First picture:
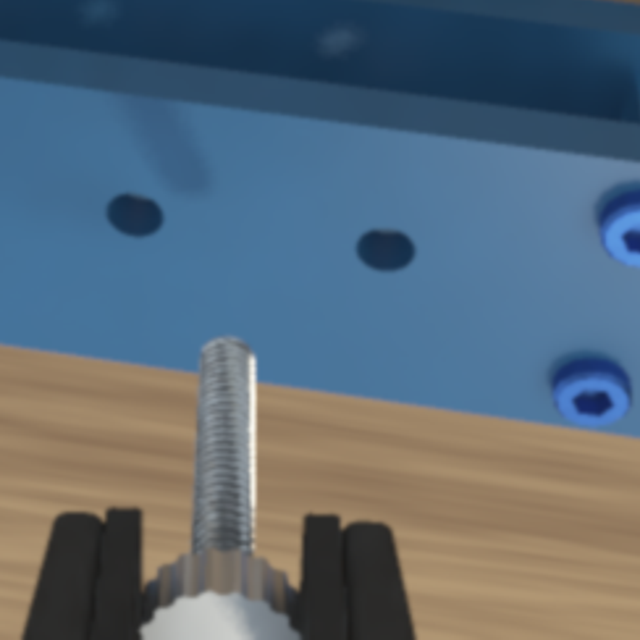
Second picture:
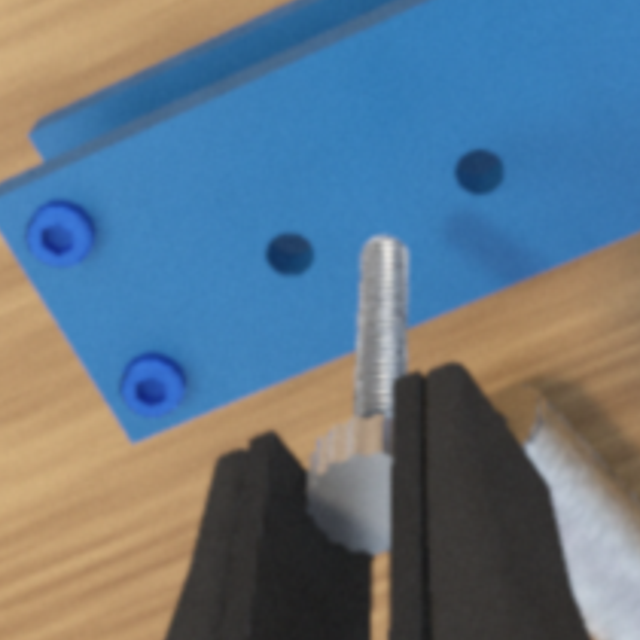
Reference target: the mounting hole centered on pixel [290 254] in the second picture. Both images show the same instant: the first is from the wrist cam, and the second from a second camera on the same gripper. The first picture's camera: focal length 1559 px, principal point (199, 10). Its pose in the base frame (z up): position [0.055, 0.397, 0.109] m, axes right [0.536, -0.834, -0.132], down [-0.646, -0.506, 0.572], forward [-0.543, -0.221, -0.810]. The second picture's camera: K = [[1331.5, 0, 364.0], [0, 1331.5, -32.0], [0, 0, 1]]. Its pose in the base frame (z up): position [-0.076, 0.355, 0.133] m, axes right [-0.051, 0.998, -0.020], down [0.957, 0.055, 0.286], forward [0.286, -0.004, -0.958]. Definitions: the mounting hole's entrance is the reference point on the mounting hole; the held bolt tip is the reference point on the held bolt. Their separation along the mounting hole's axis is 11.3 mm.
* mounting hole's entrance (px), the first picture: (385, 250)
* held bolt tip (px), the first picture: (227, 356)
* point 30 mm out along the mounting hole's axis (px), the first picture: (368, 589)
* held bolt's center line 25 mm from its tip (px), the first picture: (220, 635)
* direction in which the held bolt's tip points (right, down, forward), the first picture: [0.03, -0.45, 0.89]
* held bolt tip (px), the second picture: (384, 253)
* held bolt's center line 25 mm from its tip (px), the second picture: (377, 489)
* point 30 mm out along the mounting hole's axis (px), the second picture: (259, 458)
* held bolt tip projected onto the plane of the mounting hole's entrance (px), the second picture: (385, 193)
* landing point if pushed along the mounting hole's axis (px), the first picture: (244, 247)
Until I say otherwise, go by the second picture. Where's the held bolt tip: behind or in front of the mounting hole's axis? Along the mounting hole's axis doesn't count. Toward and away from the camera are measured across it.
in front
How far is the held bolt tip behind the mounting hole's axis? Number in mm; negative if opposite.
-7
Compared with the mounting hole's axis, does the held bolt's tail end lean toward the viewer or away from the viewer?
away
